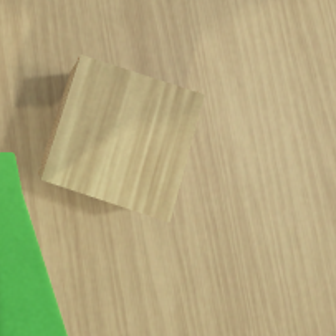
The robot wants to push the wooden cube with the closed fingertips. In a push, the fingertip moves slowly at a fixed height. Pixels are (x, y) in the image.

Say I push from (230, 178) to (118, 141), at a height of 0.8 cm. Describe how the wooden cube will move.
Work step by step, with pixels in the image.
In the image, it goes mostly left.
The center of mass is at (112, 137). Projected to the push's height, it's at (107, 138).
The push's line passes through the center of mass.
Pushing left, through the center of mass, slides it with almost no turn.
Answer: It slides along with almost no turn.
